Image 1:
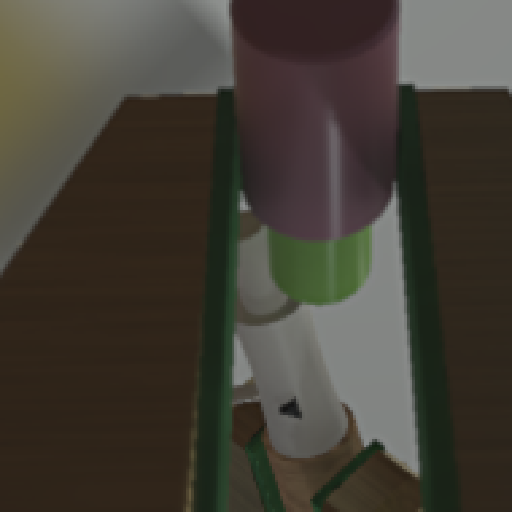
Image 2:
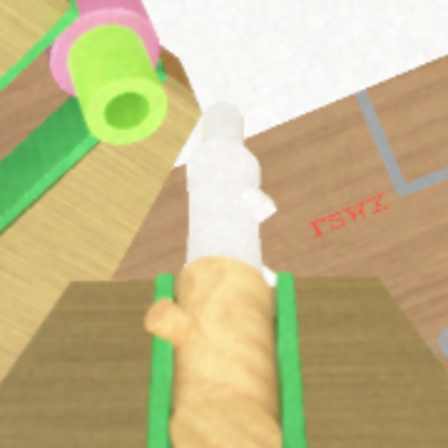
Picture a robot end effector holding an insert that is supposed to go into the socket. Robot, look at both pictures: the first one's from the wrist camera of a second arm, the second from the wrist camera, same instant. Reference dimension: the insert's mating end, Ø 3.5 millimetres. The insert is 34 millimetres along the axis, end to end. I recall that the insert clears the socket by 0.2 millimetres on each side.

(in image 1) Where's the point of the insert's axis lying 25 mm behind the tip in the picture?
(320, 464)
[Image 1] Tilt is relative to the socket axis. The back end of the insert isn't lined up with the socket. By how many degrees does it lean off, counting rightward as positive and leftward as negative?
+12°
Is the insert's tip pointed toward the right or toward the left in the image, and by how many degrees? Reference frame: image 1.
Toward the left, 12°
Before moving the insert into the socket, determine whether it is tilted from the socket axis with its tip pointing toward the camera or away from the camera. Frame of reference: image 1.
away
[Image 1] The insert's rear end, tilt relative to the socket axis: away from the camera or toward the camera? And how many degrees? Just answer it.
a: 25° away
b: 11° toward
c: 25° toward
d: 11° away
b
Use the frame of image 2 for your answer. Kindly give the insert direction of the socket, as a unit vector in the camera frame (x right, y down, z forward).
[-0.30, -0.57, 0.77]
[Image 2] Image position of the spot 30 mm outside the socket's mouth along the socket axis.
(227, 376)
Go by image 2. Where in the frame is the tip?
(222, 117)
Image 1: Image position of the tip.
(242, 225)
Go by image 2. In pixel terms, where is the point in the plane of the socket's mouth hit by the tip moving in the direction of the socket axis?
(214, 100)
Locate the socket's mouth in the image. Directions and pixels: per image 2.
(126, 111)
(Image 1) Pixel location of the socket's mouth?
(319, 261)
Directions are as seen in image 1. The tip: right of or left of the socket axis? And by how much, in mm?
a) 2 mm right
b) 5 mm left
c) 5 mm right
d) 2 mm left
b
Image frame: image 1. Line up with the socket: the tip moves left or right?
right
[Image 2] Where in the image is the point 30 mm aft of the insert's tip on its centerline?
(226, 387)
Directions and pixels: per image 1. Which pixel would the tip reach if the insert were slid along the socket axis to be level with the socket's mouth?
(240, 202)
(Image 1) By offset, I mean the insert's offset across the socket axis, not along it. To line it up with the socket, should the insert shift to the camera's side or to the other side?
the camera's side
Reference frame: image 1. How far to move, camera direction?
6 mm toward the camera.
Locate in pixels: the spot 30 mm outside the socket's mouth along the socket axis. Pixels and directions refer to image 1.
(324, 498)
